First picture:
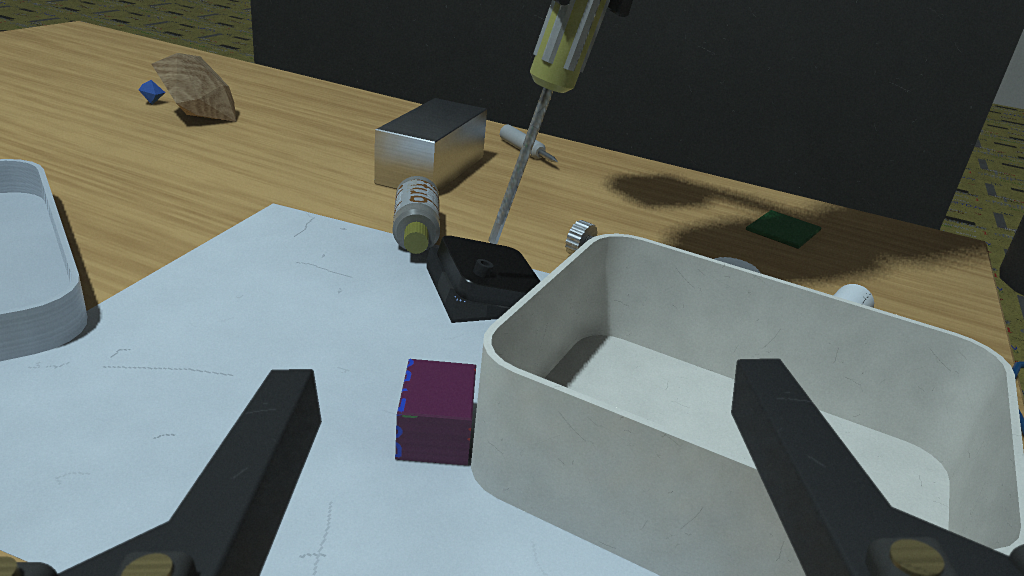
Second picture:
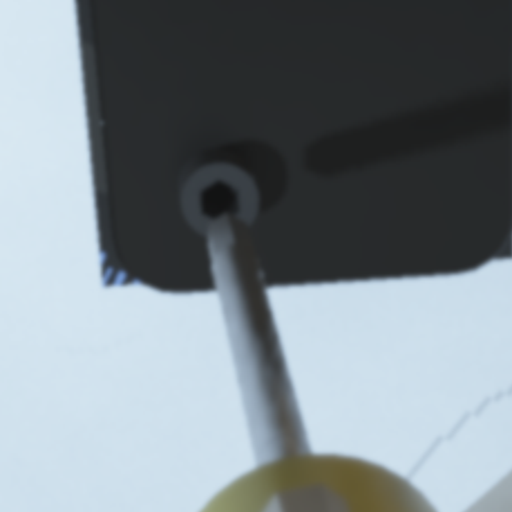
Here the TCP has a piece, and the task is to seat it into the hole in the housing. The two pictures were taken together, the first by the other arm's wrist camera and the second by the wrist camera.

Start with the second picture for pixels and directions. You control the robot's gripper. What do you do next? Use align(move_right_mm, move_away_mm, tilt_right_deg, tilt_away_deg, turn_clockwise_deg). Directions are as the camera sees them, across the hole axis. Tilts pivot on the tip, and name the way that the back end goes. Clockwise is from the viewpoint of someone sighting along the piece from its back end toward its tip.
align(0.0, 0.1, 0, 0, 0)
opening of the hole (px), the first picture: (485, 263)
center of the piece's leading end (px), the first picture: (492, 242)
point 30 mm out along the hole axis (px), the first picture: (507, 203)
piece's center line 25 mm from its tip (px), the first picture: (511, 191)
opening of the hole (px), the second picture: (220, 201)
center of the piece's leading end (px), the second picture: (227, 233)
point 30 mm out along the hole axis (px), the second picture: (245, 302)
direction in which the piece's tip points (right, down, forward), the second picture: [-0.19, -0.46, 0.87]
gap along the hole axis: 10.5 mm
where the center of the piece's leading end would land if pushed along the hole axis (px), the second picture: (219, 201)
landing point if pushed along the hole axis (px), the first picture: (484, 263)
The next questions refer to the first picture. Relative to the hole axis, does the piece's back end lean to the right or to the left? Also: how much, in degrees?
0.0°
